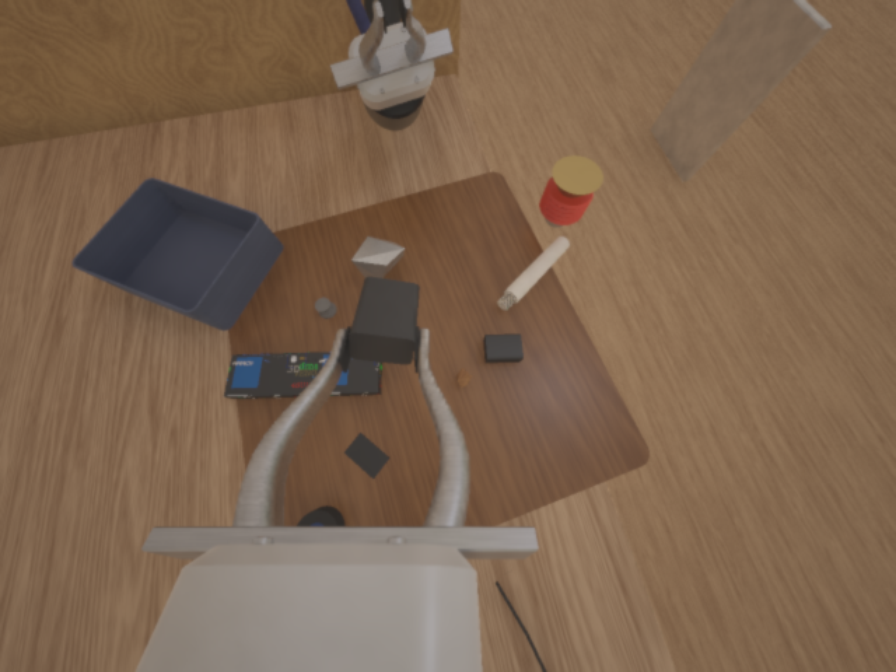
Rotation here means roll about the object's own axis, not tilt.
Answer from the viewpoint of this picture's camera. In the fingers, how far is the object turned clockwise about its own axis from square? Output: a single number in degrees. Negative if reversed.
11

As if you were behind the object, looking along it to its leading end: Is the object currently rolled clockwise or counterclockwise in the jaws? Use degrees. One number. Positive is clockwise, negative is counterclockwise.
11

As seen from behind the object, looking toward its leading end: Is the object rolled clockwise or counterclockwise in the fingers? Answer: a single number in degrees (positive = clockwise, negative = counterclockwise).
11

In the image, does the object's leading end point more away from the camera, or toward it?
Away
